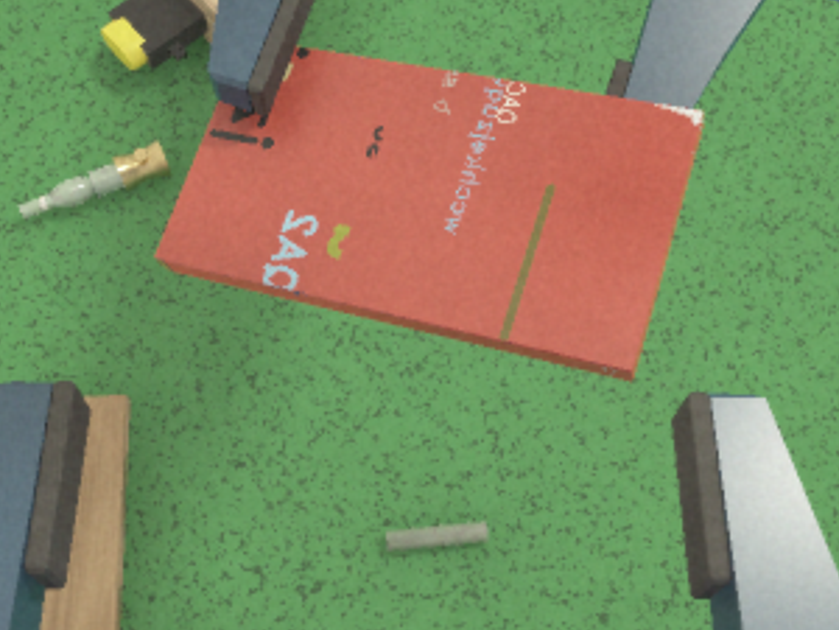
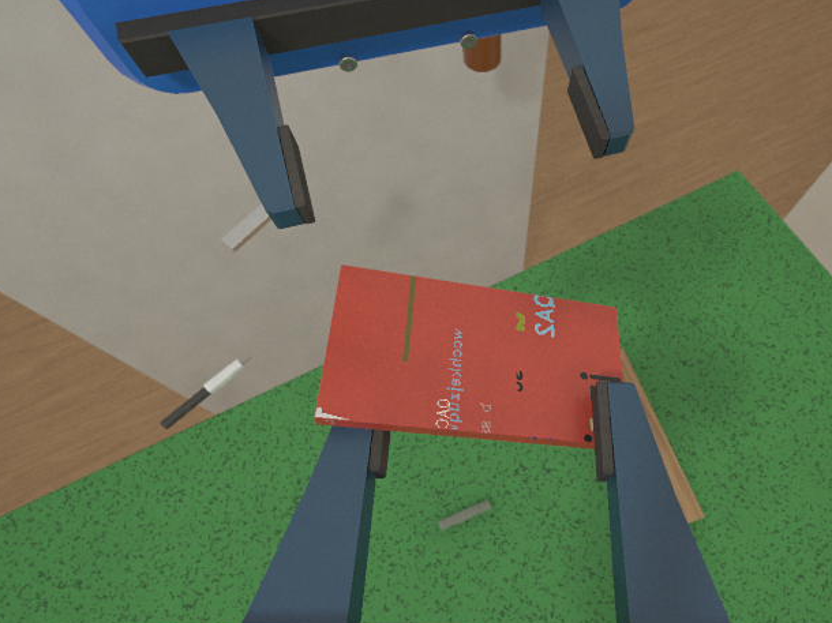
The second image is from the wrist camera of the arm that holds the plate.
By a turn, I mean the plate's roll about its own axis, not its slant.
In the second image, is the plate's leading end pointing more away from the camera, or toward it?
Away

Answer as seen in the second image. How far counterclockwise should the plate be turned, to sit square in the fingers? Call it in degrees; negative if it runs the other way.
14
